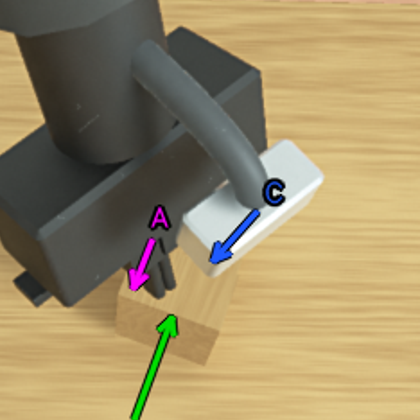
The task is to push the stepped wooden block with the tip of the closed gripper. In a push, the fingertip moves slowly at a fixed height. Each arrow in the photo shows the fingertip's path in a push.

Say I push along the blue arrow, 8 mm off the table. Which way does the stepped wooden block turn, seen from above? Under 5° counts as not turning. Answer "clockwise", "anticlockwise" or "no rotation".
no rotation
